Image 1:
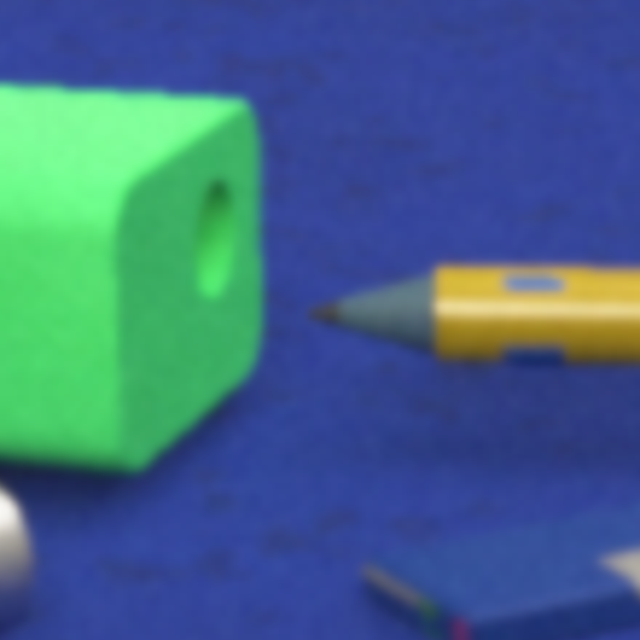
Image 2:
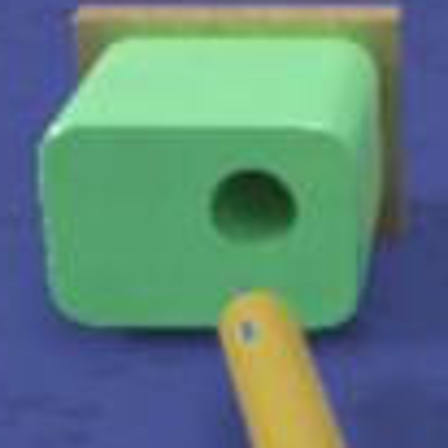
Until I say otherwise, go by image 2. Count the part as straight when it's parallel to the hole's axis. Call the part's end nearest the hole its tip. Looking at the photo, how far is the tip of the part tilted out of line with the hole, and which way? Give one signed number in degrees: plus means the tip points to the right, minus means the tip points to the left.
-14°

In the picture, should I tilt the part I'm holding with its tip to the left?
No

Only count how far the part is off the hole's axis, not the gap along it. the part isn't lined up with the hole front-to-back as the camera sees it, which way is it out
back, away from the camera

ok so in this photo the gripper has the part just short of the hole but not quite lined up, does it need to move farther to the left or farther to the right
farther to the left

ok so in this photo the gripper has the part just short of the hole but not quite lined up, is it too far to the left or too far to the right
too far to the right

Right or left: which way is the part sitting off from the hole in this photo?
right
